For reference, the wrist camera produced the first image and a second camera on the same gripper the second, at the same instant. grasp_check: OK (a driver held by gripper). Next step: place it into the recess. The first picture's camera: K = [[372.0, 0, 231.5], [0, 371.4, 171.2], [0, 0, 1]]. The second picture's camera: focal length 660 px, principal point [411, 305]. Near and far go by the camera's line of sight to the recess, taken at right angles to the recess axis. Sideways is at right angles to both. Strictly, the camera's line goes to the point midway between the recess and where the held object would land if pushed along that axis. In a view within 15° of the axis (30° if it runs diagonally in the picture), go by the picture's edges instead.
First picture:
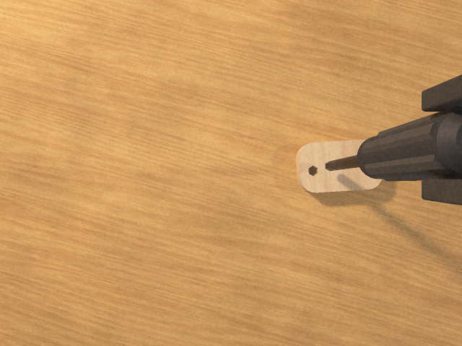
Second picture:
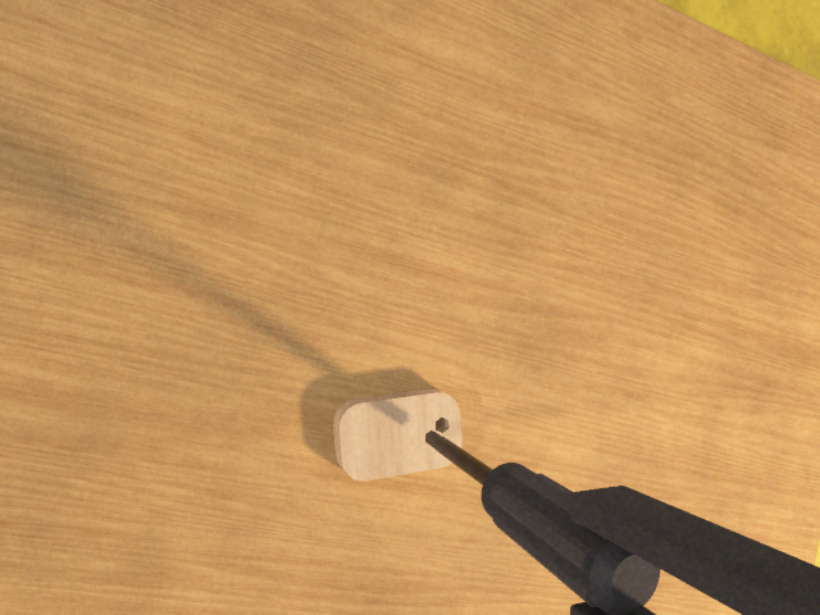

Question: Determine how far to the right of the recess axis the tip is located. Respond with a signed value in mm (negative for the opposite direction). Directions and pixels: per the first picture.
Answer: 8
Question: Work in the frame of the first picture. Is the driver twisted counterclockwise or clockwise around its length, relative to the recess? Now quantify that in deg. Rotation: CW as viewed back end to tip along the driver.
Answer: 4° clockwise
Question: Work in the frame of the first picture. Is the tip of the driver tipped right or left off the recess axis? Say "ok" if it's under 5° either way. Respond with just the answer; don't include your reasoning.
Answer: ok
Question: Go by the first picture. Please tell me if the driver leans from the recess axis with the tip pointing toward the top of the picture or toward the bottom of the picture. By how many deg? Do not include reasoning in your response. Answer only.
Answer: 2° down
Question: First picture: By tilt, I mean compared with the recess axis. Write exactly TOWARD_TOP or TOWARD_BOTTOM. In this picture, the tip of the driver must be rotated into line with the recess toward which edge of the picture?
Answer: TOWARD_TOP
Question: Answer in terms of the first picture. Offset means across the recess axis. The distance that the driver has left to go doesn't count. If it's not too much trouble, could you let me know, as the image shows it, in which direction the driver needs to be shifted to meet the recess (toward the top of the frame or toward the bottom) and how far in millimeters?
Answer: Toward the bottom of the frame, 3 mm
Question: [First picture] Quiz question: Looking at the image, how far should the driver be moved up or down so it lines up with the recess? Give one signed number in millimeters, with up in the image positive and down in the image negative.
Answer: -3 mm
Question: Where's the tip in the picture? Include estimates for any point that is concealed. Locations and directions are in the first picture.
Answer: [329, 166]
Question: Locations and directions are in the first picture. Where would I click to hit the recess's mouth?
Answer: [313, 170]
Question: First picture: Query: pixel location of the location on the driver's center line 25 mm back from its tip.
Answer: [343, 163]
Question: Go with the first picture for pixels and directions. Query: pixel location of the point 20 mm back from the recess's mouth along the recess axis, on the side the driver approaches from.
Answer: [321, 170]
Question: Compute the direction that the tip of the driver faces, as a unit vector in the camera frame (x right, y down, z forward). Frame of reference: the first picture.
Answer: [-0.03, 0.04, 1.00]
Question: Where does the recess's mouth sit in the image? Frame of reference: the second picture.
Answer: [442, 425]
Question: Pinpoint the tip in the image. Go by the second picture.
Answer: [431, 437]
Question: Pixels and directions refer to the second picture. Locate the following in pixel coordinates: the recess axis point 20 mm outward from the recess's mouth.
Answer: [462, 435]
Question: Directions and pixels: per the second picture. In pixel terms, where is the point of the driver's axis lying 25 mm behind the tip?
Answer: [455, 454]
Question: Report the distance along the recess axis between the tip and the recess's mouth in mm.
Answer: 7 mm
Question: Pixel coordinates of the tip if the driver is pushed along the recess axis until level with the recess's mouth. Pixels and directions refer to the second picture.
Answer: [424, 433]
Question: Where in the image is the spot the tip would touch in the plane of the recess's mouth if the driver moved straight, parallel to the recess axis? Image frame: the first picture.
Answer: [326, 166]
